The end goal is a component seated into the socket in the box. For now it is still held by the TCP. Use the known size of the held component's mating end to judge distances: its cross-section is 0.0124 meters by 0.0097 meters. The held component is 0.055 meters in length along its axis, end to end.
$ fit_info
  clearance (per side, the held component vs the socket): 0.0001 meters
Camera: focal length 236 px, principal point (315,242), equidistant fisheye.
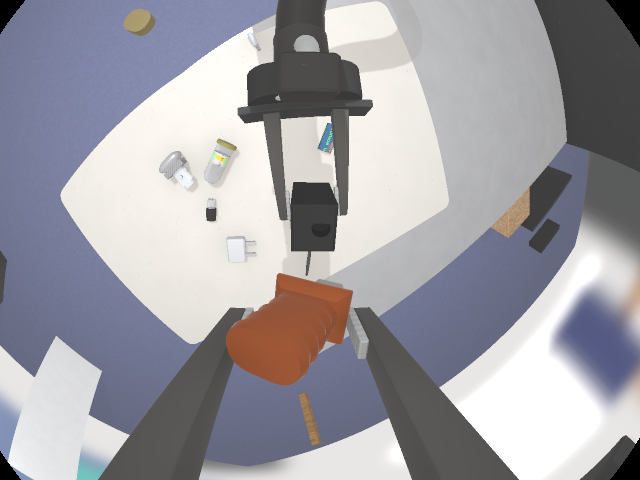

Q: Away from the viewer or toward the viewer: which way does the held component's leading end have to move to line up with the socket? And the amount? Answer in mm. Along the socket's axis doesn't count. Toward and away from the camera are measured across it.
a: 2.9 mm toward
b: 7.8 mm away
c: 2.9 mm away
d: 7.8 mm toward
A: c

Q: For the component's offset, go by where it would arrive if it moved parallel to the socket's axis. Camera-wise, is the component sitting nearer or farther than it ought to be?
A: nearer

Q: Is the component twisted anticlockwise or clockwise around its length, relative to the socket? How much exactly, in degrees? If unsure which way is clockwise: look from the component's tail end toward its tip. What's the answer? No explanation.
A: clockwise, 3°

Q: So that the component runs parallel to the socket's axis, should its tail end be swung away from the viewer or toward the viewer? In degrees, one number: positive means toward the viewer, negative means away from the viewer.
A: -26

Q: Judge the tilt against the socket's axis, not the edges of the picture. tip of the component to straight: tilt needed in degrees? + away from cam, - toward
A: -26°

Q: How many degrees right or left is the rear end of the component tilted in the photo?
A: 19° left.

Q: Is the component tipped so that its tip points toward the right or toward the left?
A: Its tip points toward the right.
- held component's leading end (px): (329,288)
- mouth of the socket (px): (321,228)
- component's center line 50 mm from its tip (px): (269,348)
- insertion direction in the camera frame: [-0.06, -0.49, 0.87]
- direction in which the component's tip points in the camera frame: [0.33, -0.11, 0.94]
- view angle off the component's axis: 24°
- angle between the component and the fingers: 24°
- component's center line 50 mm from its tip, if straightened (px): (347,401)
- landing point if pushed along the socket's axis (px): (319,225)
